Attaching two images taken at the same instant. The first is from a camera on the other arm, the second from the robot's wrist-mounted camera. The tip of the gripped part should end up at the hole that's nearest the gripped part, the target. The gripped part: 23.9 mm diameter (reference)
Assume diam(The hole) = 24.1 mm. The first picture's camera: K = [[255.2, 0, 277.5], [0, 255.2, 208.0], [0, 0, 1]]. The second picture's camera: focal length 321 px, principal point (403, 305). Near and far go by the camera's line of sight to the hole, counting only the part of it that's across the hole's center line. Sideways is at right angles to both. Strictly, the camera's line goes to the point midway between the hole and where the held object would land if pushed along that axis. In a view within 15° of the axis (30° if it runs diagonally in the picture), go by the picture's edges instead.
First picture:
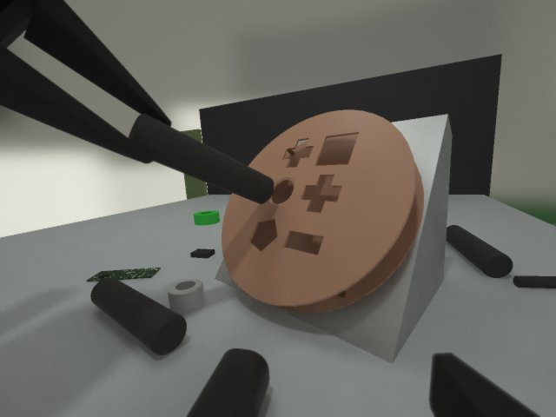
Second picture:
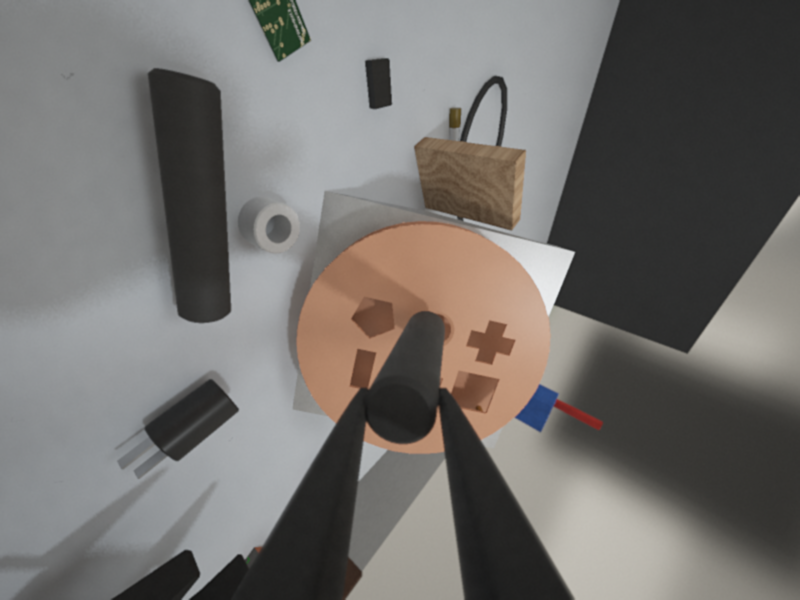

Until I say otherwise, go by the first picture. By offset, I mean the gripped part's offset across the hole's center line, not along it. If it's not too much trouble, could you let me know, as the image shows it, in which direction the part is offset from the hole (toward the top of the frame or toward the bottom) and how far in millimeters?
Toward the bottom of the frame, 9 mm

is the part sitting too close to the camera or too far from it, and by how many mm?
too far from the camera, 1 mm

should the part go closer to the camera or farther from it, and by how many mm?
closer to the camera, 1 mm

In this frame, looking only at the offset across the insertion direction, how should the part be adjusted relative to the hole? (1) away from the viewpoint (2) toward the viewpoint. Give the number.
2

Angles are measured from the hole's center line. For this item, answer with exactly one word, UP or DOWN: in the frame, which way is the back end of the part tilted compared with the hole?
DOWN
